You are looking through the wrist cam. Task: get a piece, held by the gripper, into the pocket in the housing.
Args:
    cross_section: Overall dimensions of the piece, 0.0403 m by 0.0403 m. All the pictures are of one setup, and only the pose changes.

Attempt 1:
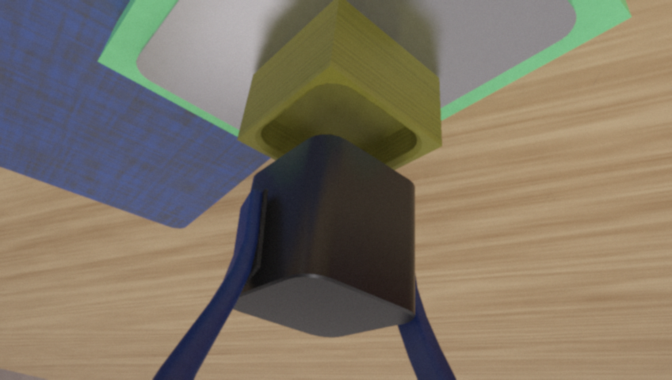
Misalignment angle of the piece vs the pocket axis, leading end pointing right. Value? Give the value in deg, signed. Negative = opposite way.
0
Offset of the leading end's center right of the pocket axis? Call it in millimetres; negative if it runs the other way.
0.0
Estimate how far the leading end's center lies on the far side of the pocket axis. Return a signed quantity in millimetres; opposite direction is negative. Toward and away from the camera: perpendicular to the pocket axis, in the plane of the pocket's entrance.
0.0
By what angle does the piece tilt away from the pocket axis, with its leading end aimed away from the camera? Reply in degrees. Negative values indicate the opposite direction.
0
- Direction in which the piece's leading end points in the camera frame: [0.09, -0.84, 0.53]
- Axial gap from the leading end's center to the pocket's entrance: 16.1 mm

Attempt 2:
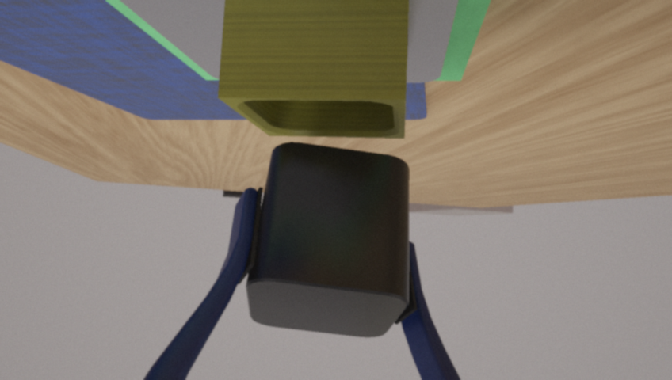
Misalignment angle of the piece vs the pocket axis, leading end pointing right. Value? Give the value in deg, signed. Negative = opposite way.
3
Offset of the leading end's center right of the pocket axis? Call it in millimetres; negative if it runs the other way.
4.5
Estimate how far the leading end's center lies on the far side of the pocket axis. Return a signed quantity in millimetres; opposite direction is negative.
7.0
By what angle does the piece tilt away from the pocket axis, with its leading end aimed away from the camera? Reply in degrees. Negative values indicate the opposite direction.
26
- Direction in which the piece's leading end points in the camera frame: [0.09, -0.84, 0.53]
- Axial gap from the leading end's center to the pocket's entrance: 18.5 mm

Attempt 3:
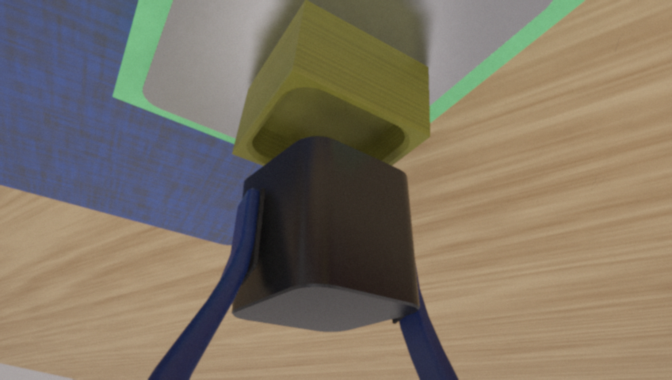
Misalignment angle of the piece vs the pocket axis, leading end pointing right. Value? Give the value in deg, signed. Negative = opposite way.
-6
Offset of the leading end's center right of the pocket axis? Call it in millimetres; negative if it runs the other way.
1.0
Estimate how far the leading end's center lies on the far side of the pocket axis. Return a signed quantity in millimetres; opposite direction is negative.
-2.0
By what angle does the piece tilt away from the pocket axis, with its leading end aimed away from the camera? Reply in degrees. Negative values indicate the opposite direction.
-3
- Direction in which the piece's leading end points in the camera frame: [-0.01, -0.88, 0.47]
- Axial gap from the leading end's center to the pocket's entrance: 15.0 mm

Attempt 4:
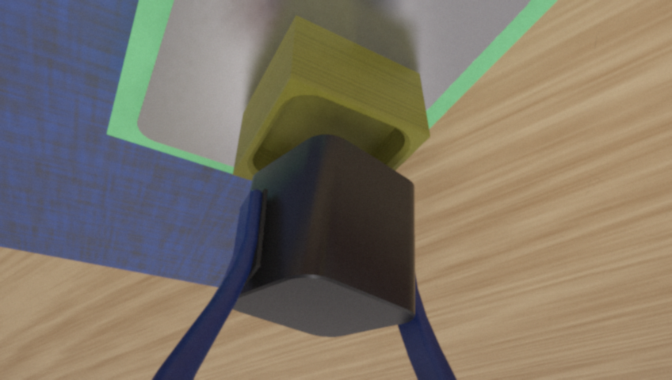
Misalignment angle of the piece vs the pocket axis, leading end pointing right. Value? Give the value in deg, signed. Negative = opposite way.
5
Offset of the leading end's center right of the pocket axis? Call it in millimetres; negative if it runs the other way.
1.9
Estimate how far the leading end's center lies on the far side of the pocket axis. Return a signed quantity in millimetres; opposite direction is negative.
-1.2
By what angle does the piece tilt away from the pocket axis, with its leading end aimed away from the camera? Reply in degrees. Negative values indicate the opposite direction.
-6
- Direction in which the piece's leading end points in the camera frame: [0.09, -0.84, 0.53]
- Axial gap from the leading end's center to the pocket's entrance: 12.3 mm

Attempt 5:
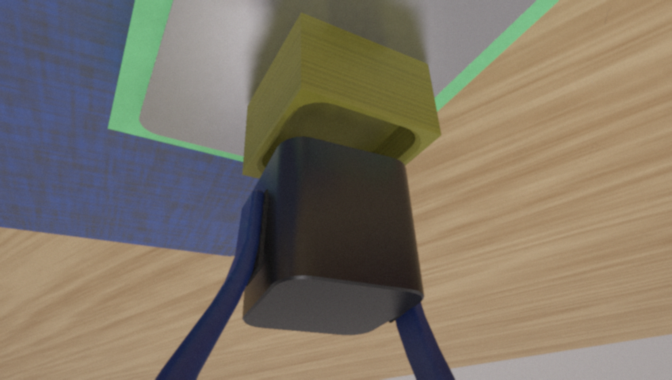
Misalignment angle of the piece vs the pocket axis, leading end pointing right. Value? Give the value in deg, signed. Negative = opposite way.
0
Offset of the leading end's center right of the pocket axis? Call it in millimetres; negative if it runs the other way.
-3.9
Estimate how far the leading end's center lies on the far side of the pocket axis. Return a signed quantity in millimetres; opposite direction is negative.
-2.1
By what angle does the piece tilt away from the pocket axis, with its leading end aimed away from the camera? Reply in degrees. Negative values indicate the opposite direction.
2
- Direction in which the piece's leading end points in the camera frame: [-0.04, -0.84, 0.54]
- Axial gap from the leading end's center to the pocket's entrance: 11.6 mm

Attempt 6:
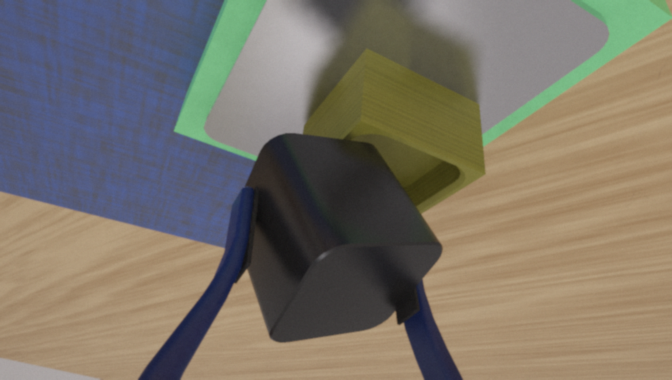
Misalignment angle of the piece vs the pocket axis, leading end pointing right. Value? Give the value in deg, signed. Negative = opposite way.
-27
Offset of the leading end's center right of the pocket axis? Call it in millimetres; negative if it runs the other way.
-25.9
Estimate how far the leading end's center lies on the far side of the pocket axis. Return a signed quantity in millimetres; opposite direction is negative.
-13.7
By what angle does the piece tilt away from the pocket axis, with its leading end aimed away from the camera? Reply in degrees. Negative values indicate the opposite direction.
12
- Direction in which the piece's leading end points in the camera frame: [-0.38, -0.69, 0.62]
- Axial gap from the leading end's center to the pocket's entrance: 13.0 mm

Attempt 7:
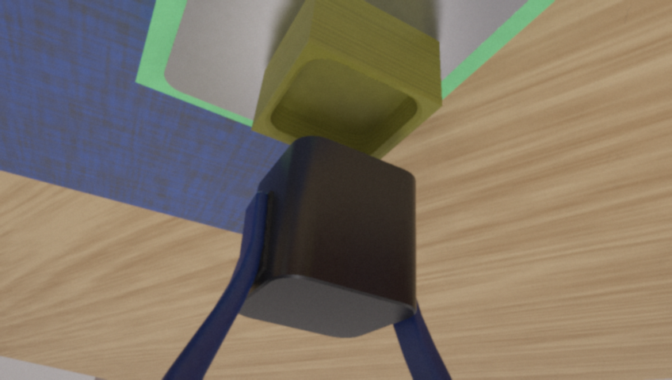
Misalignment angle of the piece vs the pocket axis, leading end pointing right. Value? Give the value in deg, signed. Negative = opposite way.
0
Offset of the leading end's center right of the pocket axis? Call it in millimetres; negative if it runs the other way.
0.0
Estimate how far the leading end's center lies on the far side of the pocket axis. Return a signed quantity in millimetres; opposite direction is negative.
0.0
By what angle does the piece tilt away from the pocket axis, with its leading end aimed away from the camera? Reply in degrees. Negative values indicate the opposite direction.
0
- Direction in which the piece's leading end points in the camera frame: [0.09, -0.84, 0.53]
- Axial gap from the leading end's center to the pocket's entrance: 26.7 mm

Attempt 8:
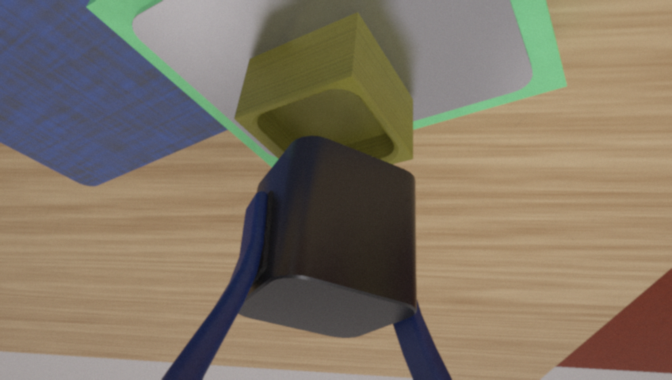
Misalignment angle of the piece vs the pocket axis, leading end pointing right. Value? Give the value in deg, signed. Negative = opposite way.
0
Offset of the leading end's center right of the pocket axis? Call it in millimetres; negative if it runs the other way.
4.2
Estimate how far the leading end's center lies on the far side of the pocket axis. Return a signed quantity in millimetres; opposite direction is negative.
-14.1
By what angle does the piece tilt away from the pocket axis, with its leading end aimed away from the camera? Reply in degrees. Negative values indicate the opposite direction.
0
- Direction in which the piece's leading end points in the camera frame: [0.08, -0.84, 0.53]
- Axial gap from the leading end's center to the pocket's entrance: 27.8 mm
